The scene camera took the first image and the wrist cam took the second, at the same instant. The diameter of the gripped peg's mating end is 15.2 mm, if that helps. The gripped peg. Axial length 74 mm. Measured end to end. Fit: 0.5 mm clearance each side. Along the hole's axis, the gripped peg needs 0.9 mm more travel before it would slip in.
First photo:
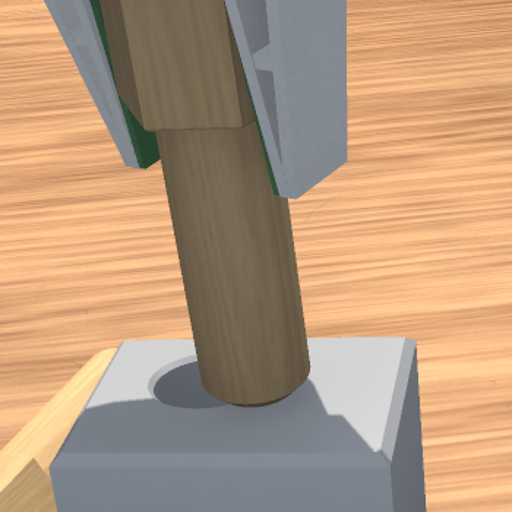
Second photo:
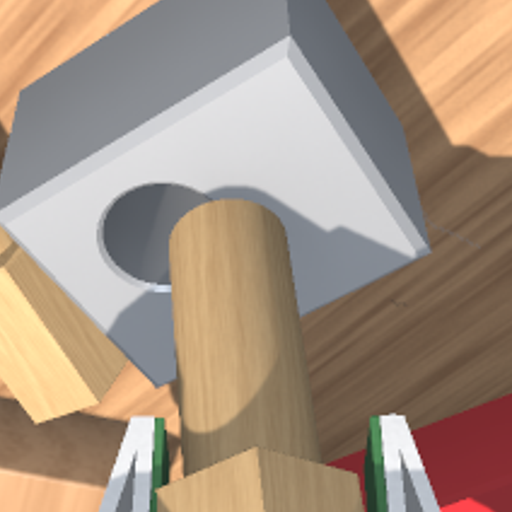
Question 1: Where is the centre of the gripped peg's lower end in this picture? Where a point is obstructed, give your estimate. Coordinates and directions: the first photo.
[257, 384]

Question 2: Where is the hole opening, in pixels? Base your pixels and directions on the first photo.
[209, 379]

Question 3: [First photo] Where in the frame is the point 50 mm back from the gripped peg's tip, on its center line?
[203, 44]

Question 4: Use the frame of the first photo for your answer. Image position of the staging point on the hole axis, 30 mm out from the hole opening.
[183, 178]

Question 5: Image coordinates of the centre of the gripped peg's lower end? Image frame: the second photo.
[226, 234]

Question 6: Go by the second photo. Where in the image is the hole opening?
[164, 239]

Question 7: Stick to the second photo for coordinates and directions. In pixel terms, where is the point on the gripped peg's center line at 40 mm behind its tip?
[254, 484]

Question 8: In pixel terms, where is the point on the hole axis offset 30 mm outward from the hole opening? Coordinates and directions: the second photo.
[156, 397]

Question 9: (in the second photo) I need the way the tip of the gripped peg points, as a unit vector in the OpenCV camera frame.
[-0.08, -0.78, 0.62]

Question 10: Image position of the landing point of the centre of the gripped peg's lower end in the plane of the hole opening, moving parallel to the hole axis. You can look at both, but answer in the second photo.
[226, 230]

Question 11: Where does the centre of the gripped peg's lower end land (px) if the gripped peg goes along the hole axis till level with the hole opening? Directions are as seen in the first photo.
[258, 389]

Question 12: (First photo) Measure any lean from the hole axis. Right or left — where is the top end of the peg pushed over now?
It is pushed over to the left.

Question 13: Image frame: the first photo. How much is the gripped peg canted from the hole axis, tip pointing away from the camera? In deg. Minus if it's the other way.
7

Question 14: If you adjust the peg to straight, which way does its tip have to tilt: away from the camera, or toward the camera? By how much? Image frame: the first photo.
Toward the camera, 7 degrees

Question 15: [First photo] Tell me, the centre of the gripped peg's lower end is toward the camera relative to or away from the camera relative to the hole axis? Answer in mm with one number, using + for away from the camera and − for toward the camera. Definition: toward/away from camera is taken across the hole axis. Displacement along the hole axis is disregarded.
-5.1

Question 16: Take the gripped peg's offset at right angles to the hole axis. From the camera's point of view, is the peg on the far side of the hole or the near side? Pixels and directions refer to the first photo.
The near side

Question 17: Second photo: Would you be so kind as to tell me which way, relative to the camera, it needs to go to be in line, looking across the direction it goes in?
Away from the camera

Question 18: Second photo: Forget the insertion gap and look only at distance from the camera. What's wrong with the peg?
Too close to the camera.
